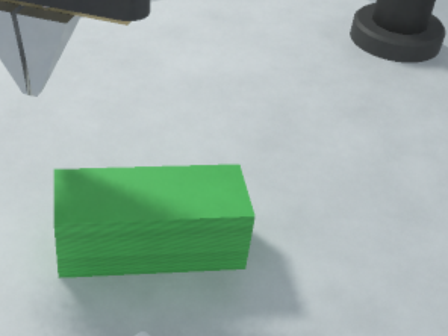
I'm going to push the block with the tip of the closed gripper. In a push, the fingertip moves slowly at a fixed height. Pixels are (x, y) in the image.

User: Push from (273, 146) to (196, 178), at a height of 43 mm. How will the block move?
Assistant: It slides, and turns clockwise by about 10° (seen from above).
